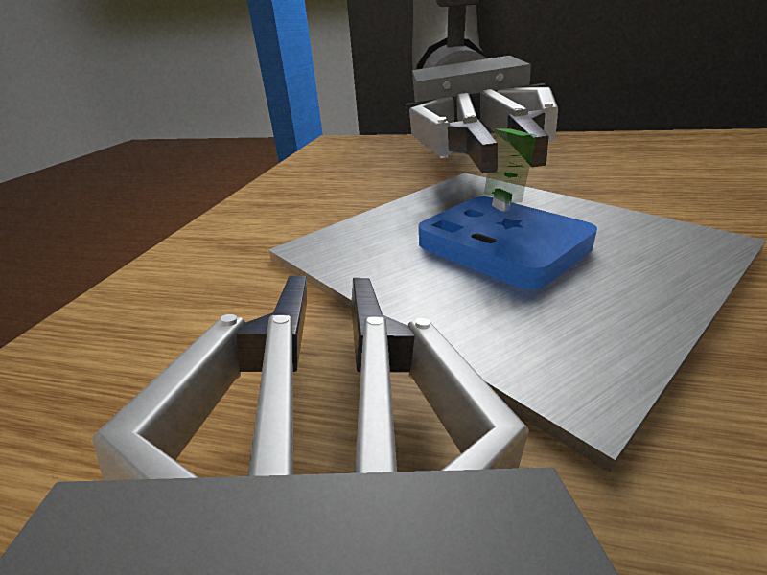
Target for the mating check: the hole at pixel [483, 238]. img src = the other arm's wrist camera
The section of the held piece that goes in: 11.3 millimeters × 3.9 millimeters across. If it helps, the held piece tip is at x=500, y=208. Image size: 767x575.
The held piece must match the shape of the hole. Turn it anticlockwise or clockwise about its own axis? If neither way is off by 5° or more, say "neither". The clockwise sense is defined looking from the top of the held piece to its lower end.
anticlockwise
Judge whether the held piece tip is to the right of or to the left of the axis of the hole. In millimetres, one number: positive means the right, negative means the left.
6.8
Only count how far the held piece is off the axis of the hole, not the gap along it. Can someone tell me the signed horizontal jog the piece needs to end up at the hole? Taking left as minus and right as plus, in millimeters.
-6.8 mm
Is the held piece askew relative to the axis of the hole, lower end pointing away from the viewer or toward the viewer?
toward
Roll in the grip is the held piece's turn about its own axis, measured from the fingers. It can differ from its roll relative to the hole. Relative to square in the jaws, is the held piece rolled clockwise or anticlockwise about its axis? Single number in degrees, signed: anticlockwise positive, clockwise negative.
25
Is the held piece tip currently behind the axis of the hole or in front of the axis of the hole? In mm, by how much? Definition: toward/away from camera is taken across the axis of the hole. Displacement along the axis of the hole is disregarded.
behind, 9.9 mm
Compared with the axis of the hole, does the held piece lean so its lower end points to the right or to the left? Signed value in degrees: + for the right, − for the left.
-6
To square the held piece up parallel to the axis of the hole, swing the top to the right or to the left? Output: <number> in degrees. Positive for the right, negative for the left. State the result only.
-6
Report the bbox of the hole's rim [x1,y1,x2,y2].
[472, 234, 495, 242]
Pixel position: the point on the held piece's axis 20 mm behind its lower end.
x=508, y=166
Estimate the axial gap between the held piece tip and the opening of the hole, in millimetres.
11.9 mm
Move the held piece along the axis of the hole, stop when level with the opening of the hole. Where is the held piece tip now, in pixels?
x=498, y=230
